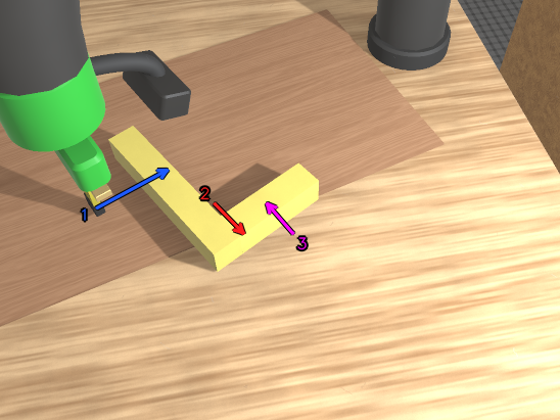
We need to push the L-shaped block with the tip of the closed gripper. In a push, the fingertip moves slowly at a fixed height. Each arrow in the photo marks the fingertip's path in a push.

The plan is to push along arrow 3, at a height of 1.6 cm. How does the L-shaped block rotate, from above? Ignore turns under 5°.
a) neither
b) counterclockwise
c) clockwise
b
